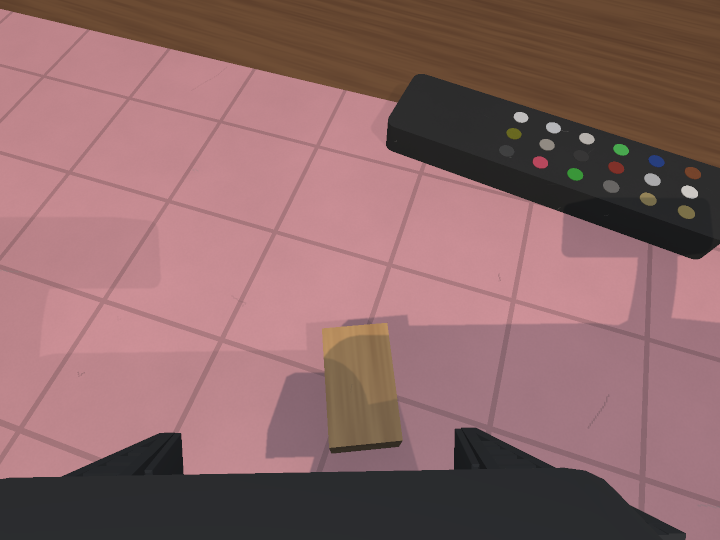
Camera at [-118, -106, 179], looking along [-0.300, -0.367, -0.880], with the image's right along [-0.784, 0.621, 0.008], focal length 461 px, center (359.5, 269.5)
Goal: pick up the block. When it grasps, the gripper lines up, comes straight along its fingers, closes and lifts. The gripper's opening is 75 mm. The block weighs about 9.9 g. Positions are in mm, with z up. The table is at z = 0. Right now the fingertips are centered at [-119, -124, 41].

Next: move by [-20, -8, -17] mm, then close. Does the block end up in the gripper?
No.

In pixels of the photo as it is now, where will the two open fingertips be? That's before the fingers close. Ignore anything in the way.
[243, 404] and [471, 400]
